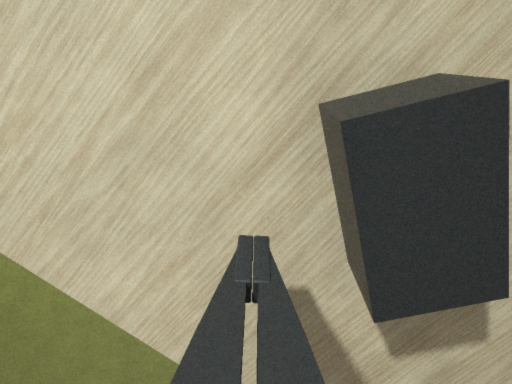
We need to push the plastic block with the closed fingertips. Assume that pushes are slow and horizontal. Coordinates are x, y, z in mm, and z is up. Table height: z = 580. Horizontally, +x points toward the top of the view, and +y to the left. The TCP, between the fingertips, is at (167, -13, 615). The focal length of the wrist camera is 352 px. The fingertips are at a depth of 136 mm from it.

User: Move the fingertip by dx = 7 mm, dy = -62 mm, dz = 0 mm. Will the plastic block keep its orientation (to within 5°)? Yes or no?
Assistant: No

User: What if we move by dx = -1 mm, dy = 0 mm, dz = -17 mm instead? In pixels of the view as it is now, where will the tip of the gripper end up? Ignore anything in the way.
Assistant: (254, 227)

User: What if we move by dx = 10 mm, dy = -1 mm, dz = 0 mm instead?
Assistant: (255, 220)

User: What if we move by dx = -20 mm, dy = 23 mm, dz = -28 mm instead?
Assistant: (207, 252)
